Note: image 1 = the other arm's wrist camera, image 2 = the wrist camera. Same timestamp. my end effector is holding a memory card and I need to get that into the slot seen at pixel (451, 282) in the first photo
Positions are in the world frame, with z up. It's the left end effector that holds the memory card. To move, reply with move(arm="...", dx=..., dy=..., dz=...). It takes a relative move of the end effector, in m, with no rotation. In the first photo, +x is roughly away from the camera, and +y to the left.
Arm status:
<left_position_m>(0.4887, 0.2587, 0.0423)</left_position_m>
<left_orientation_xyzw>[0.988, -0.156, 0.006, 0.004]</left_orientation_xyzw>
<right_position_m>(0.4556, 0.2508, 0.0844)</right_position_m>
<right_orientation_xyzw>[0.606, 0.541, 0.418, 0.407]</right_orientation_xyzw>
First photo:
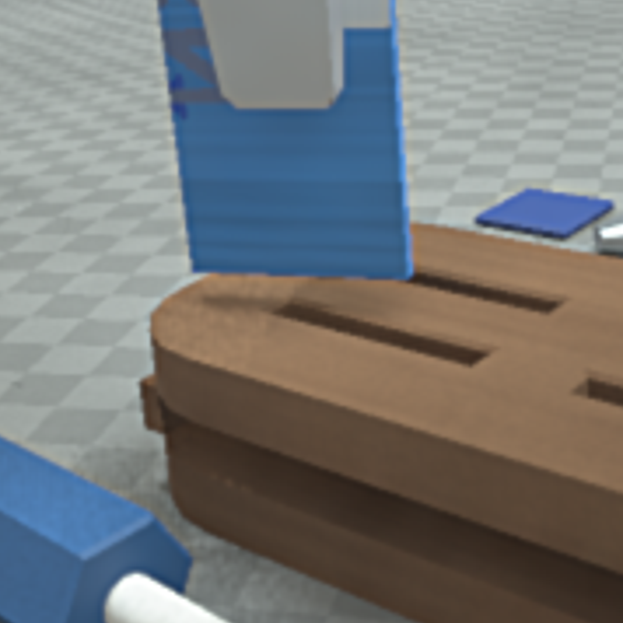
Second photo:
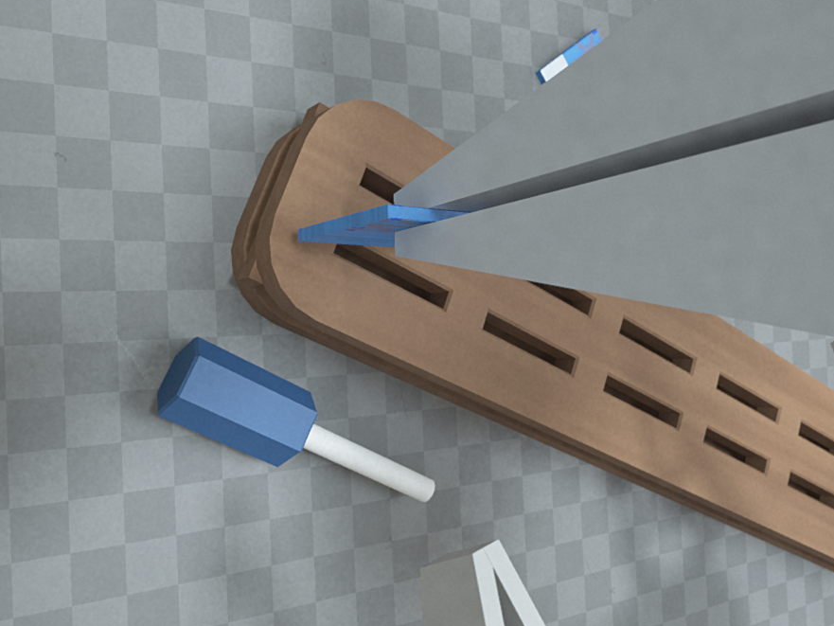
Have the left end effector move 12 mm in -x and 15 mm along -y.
move(arm="left", dx=-0.0120, dy=-0.0150, dz=0.0000)
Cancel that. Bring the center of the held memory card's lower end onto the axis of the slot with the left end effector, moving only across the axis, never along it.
move(arm="left", dx=0.0024, dy=-0.0163, dz=0.0000)
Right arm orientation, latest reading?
[0.606, 0.541, 0.418, 0.407]
